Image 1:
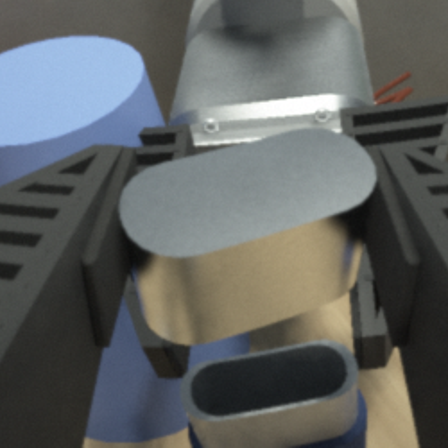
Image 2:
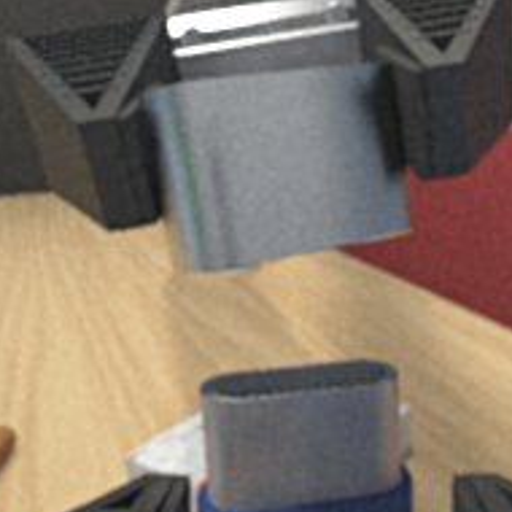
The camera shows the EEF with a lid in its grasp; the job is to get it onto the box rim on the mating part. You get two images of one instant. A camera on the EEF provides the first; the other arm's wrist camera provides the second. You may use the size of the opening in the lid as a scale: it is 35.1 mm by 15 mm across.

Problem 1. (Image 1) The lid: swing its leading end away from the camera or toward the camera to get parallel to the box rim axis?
Toward
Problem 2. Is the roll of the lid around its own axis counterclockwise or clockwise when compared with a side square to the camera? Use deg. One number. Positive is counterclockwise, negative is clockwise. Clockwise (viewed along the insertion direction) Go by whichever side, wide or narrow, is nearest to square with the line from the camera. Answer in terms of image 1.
21
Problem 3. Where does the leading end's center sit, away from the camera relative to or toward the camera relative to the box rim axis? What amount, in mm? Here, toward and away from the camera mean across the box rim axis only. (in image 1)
Away, 7 mm
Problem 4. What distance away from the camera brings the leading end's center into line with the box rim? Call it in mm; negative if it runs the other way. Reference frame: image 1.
-7
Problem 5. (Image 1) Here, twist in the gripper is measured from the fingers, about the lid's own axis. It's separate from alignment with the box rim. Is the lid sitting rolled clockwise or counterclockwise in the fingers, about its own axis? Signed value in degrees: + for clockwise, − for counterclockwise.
-21
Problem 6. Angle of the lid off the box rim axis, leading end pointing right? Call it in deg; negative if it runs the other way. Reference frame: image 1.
-6
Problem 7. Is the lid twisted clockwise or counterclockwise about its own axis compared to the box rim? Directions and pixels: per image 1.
Counterclockwise
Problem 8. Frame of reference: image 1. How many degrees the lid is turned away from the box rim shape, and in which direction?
12° counterclockwise
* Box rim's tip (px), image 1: (268, 380)
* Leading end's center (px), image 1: (250, 282)
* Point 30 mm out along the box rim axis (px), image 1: (250, 293)
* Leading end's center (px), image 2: (297, 248)
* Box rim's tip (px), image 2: (300, 378)
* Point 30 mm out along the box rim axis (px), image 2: (291, 204)
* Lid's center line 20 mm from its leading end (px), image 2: (276, 117)
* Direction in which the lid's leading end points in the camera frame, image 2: [0.16, 0.98, 0.16]
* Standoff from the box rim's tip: 24 mm
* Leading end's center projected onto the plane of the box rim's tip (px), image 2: (305, 393)
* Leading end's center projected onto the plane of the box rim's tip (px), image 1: (264, 351)
